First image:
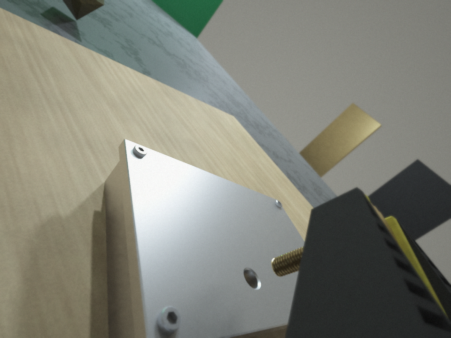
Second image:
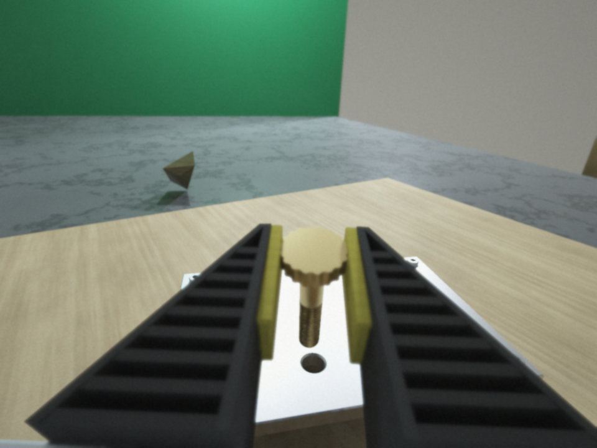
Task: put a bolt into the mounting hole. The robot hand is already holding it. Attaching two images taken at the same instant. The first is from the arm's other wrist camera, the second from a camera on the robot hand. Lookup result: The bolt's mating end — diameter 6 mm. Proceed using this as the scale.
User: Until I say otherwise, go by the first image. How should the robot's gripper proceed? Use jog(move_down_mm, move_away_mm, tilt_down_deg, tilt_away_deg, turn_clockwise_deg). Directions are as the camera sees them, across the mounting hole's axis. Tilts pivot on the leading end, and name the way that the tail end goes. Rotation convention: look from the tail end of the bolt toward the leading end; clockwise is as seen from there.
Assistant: jog(-2.0, 3.6, -12, 9, 0)
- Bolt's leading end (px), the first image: (277, 267)
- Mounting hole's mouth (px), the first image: (252, 278)
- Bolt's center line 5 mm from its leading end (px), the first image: (289, 262)
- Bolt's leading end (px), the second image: (308, 339)
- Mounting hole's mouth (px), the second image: (313, 362)
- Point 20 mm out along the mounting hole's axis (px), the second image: (317, 307)
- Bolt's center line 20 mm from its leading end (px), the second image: (311, 290)
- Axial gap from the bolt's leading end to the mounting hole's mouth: 12.3 mm
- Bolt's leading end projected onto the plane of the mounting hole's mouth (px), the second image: (306, 372)
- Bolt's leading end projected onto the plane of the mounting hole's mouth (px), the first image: (250, 286)
